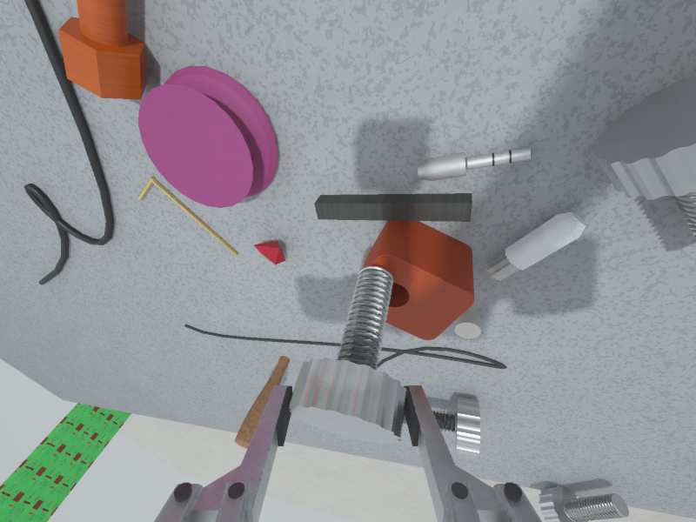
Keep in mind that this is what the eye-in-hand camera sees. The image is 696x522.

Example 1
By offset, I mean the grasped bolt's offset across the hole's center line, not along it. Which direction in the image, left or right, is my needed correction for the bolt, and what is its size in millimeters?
Right, 11.2 mm
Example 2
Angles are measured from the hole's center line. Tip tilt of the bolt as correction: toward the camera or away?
As correction, the tip should be tilted 11° away from the camera.
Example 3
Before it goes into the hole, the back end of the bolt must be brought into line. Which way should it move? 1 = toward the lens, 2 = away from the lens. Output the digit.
1
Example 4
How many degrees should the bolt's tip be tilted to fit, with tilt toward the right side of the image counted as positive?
3°
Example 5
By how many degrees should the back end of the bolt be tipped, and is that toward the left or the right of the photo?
3°, toward the left.
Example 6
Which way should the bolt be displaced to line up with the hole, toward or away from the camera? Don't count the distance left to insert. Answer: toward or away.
away
